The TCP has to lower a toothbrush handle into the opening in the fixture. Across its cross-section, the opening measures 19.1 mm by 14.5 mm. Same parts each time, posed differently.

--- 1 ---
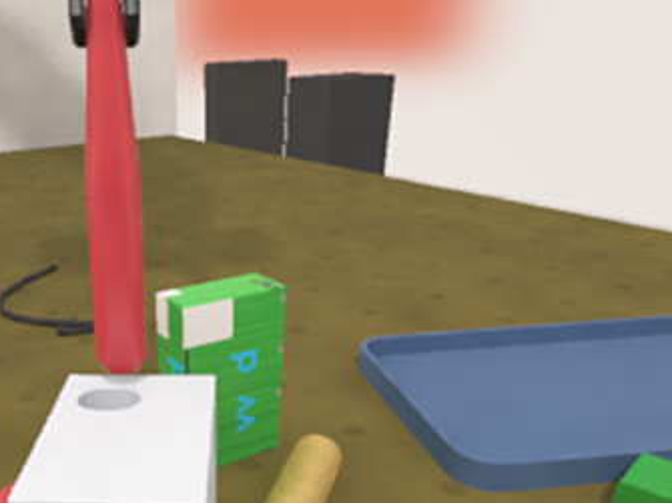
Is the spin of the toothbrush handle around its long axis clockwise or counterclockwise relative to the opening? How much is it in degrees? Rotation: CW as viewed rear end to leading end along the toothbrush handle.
9° counterclockwise

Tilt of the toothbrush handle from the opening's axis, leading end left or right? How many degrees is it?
1° left

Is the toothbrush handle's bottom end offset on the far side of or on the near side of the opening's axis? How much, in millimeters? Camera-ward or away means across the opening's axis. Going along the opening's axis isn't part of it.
8.8 mm to the far side

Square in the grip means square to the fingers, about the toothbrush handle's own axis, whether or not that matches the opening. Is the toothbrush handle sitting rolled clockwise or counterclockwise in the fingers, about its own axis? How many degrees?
0°

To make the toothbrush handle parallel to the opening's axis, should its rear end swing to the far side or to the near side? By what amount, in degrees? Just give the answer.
3° to the near side

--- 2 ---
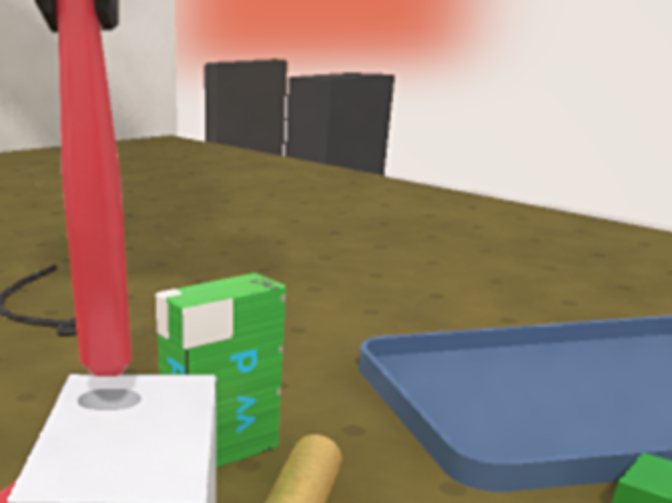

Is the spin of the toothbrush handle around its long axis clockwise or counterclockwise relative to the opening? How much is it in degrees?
0°

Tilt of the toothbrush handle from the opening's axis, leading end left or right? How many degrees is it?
0°

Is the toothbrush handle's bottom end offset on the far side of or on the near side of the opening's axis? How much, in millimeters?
0.0 mm

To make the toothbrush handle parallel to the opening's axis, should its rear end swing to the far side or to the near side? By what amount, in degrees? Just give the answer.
0°

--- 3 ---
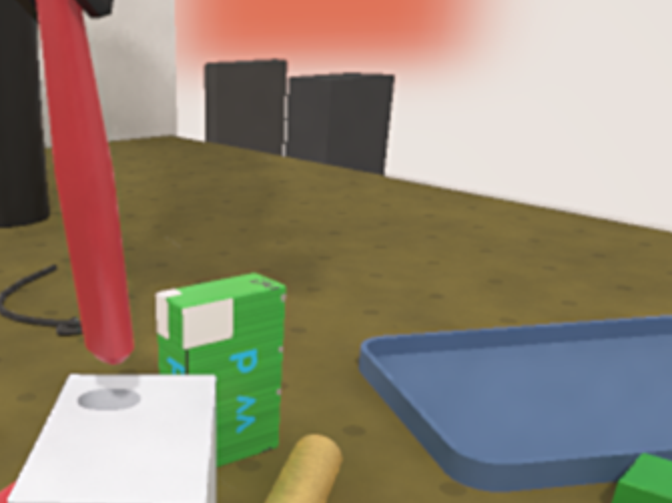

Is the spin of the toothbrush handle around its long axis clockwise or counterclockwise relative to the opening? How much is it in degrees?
32° clockwise

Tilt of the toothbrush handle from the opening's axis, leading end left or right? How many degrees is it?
3° right

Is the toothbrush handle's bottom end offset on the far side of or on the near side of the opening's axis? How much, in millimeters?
1.3 mm to the near side

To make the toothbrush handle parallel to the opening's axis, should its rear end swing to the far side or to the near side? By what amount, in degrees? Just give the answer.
14° to the far side

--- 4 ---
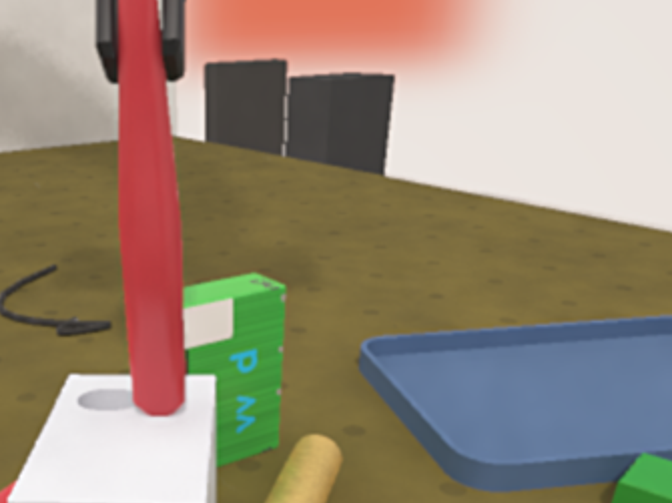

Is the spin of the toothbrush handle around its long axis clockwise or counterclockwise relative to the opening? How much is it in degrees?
0°

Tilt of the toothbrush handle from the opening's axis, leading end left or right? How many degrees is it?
1° right

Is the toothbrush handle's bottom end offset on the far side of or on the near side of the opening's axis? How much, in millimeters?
10.4 mm to the near side

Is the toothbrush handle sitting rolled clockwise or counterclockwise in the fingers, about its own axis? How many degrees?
0°

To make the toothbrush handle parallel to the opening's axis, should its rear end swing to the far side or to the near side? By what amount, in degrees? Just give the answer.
9° to the far side

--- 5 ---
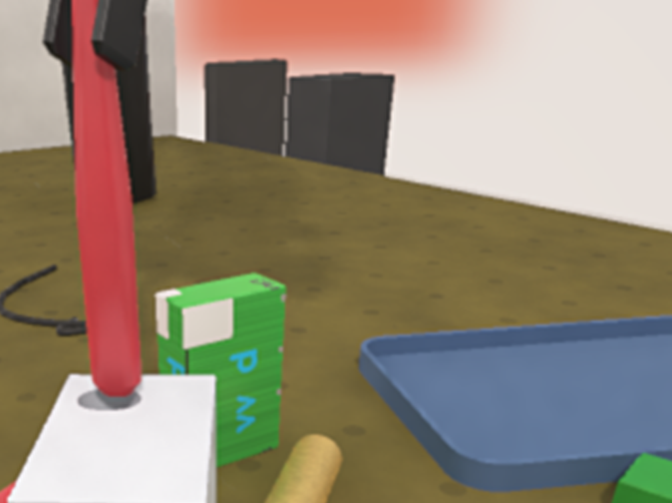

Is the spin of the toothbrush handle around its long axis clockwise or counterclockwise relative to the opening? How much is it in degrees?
2° clockwise

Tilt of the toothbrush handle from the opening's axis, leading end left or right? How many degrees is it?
0°

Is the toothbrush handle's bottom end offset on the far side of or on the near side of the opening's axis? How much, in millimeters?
4.1 mm to the far side

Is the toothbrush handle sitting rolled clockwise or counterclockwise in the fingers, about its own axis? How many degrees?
29° counterclockwise

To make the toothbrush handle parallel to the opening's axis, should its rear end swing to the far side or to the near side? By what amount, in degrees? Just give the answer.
0°

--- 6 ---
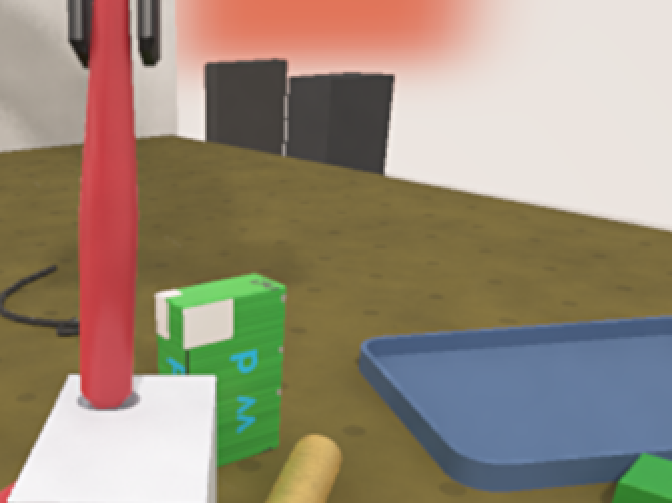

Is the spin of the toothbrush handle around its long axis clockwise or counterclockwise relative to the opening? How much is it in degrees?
22° counterclockwise

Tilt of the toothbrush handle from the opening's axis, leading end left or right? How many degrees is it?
5° left

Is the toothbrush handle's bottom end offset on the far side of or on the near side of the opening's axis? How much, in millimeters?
5.0 mm to the near side

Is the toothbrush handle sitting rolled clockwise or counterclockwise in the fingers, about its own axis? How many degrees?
22° counterclockwise

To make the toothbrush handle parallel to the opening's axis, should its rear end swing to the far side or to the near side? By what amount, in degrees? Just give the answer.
2° to the far side

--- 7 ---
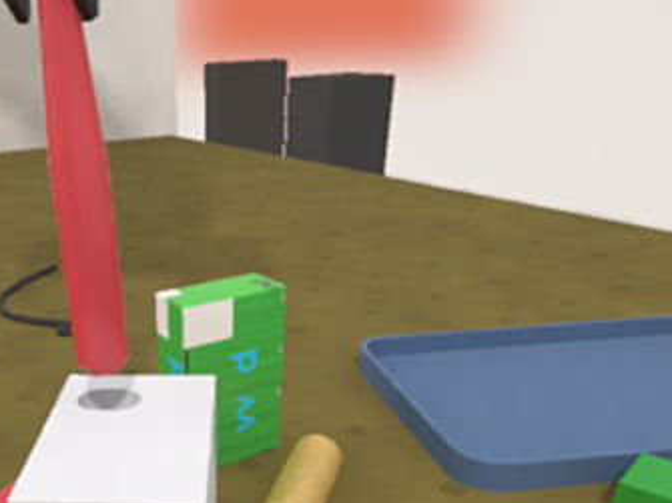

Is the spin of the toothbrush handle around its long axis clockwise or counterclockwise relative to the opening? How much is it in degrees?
30° counterclockwise

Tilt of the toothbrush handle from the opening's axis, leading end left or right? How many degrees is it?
2° right

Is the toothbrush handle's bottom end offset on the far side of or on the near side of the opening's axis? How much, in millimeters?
3.3 mm to the near side

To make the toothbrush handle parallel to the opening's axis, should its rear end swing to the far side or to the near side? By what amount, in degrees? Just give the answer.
0°

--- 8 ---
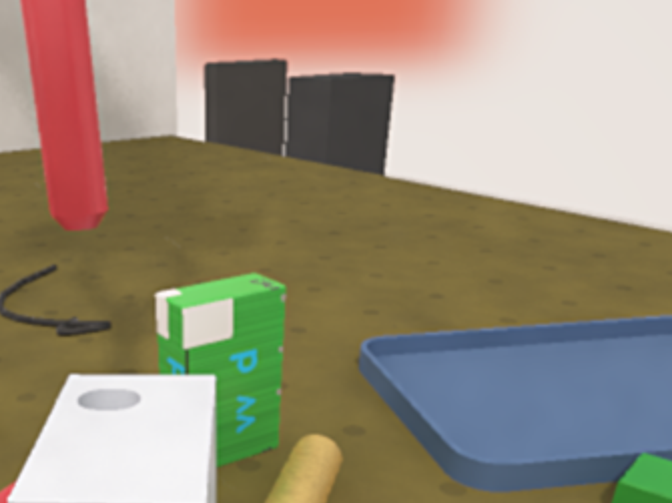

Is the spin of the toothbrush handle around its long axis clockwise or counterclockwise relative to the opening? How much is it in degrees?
0°

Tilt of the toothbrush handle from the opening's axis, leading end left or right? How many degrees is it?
2° right

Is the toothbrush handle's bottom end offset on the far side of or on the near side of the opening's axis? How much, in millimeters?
0.9 mm to the near side

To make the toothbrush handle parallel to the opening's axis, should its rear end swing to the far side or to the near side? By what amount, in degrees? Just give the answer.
2° to the near side
